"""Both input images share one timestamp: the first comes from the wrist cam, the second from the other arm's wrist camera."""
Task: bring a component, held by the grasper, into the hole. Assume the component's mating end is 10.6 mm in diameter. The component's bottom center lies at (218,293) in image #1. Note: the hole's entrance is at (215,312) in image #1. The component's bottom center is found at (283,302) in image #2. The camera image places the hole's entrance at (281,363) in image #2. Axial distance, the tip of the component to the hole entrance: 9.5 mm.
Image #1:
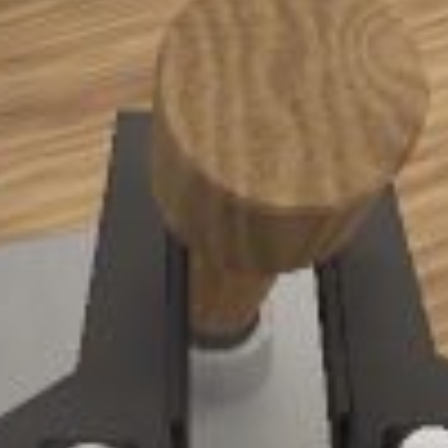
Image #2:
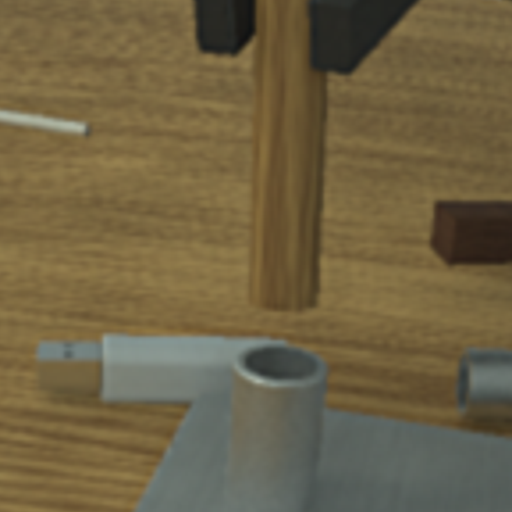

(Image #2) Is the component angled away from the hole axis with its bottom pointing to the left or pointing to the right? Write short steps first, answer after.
Bottom at (283,302)
30 mm back along its center line: (290,100)
If it were straight, that would be at (298,106)
The difference has a component of 8.4 px to the left
At about 7.04 px/mm, that's 8.4 / 7.04 = 1.2 mm
Its rear end leans asin(1.2 / 30) = 2° that way, so its bottom points to the right
Final answer: Right
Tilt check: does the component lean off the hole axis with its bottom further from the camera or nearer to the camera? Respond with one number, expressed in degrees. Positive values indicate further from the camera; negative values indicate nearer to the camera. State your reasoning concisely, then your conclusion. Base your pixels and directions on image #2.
If it were straight, the component would be seen about 67° from end-on
It's seen about 77° from end-on
Its rear end leans 77 - 67 = 10° further from the camera, so its bottom points nearer to the camera
Final answer: -10
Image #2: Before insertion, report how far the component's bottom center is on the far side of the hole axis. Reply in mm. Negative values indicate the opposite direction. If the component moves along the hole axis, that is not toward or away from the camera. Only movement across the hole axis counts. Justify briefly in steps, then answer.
Image #2: bottom at (283,302), hole at (281,363)
Image #1: bottom at (218,293), hole at (215,312)
Let g be the gap along the axis, d the offset away from image #2's camera, and s the offset to the right in image #2
s ≈ -0.5 mm
In image #2 it looks 8.9 mm out along the axis: 0.9 g + 0.43 d = 8.9
In image #1 it looks 2.3 mm out along the axis: 0.3 g - 0.92 d - 0.24 s = 2.3
Solving: g = 9.5 mm, d = 0.7 mm
Final answer: +0.7
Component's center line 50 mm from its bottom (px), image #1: (255,192)
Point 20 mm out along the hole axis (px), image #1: (208,262)
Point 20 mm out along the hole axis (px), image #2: (291,238)
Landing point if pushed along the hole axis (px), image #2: (278,360)
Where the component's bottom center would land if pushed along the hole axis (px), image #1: (221,315)
